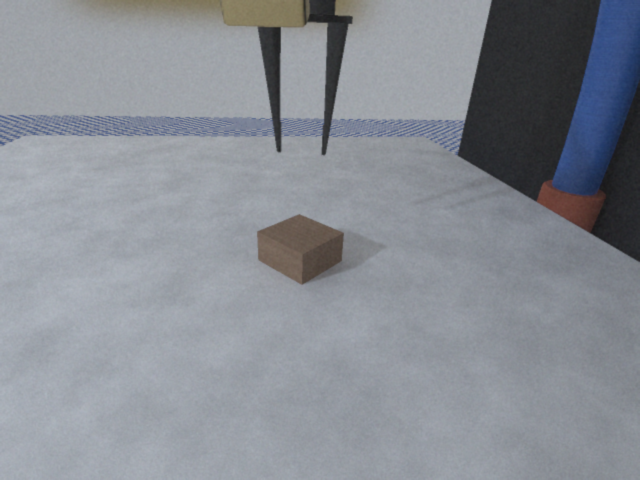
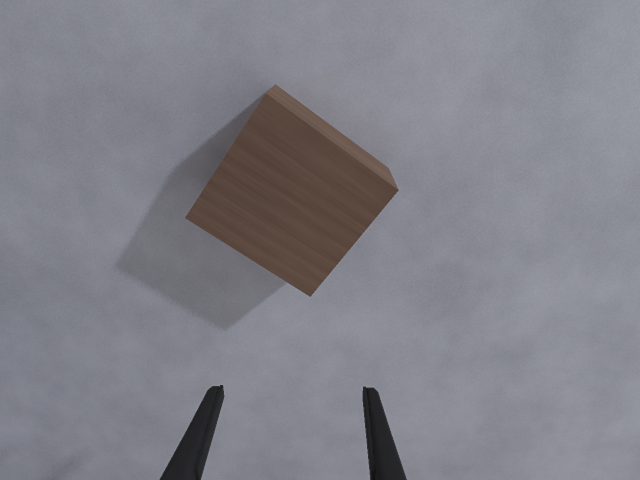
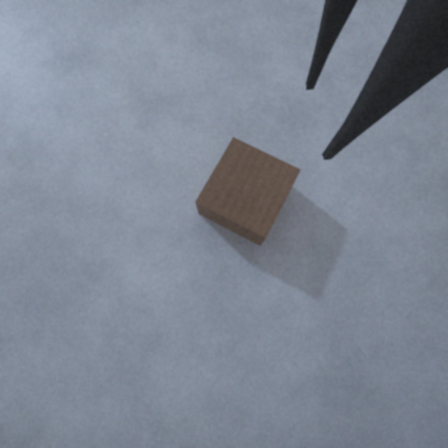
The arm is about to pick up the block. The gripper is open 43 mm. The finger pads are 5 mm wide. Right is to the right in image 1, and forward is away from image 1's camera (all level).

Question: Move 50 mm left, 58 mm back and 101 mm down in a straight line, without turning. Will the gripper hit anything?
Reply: Yes.
